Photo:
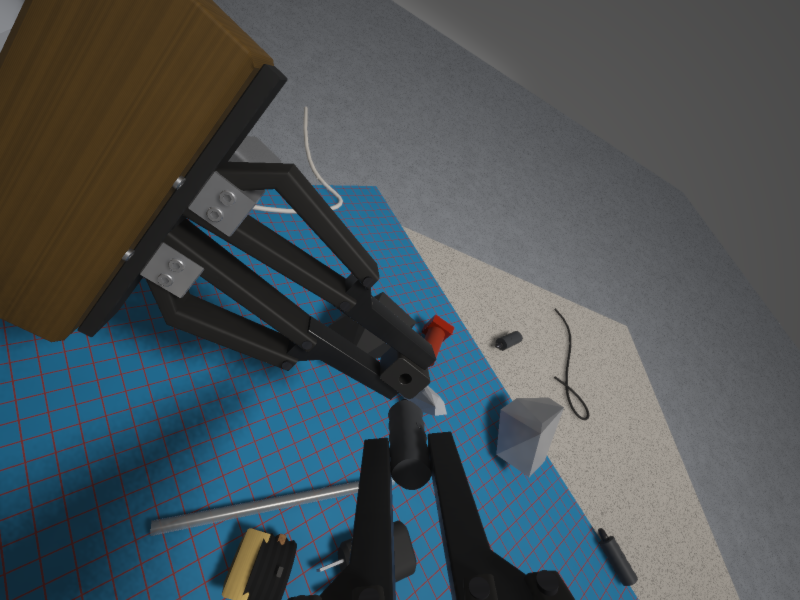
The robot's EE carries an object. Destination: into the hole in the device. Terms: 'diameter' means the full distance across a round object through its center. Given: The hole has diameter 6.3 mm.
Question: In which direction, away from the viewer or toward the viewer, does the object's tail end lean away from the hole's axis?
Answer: Toward

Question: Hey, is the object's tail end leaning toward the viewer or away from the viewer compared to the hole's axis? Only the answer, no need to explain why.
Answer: Toward

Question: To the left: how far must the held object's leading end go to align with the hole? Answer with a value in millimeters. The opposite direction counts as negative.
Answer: -1.3

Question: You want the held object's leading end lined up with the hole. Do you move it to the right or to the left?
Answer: Right

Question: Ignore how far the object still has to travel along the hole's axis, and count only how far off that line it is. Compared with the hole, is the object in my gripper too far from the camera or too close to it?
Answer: It's too close to the camera.

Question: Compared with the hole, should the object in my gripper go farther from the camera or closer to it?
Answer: It should go farther from the camera.
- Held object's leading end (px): [404, 402]
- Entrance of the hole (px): [405, 379]
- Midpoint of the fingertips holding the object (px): [409, 450]
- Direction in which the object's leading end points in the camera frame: [-0.05, -0.33, 0.94]
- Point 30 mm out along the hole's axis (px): [408, 422]
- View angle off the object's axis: 34°
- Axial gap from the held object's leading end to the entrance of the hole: 19.8 mm
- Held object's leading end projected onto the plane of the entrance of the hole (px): [402, 375]
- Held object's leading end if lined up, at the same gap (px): [407, 406]
